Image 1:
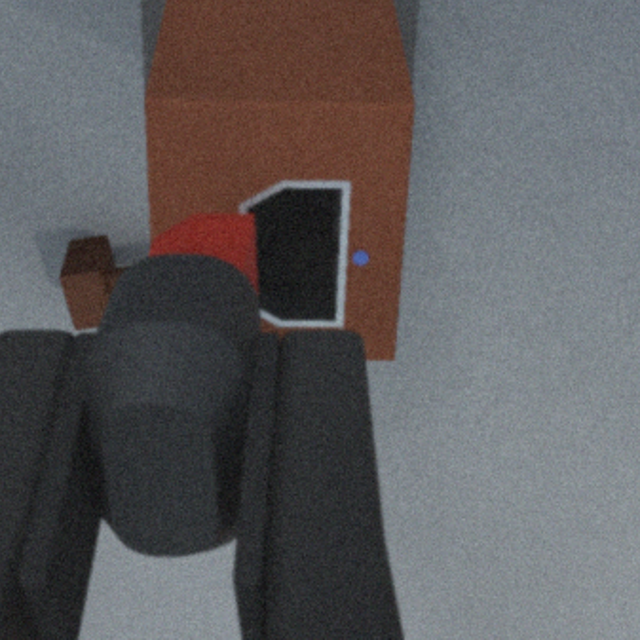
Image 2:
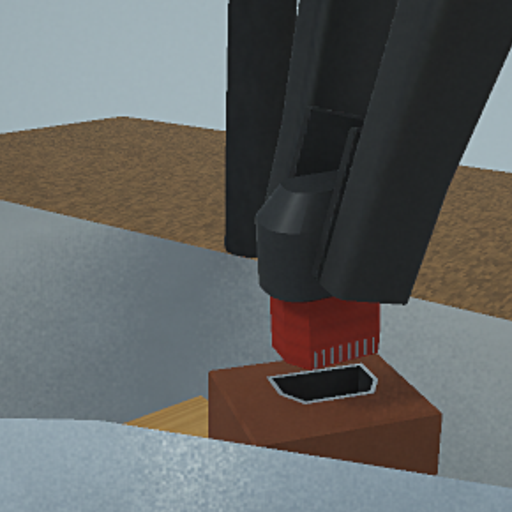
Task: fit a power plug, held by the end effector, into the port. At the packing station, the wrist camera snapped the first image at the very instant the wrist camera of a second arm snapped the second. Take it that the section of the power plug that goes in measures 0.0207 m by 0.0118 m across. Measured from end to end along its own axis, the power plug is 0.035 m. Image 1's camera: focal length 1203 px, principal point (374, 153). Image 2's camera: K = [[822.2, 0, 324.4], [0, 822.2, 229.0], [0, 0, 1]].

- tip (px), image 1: (208, 290)
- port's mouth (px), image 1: (292, 256)
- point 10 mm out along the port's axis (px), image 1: (293, 301)
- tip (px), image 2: (331, 348)
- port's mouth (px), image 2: (327, 383)
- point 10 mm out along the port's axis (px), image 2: (329, 341)
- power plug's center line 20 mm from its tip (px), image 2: (329, 256)
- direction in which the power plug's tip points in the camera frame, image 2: [0.02, 0.93, 0.37]
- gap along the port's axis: 13.2 mm
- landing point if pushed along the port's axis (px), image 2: (328, 408)
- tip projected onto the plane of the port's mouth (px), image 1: (214, 230)
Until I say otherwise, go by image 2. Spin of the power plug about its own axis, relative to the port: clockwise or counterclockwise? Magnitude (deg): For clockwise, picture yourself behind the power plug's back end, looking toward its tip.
3° counterclockwise
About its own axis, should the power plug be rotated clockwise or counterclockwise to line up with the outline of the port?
clockwise
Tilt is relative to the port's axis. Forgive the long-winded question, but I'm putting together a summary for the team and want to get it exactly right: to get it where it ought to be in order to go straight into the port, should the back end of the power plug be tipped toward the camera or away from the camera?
Away
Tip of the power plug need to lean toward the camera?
Yes
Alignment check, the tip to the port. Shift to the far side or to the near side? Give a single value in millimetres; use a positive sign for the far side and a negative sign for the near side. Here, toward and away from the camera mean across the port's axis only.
+11.0
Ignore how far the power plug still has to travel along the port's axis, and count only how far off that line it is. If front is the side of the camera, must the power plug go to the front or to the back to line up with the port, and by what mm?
To the back, 11.0 mm.
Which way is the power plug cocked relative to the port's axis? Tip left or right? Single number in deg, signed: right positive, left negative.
+3
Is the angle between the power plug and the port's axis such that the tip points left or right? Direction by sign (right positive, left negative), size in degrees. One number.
+3
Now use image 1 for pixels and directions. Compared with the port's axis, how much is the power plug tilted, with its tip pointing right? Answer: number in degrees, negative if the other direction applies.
+4
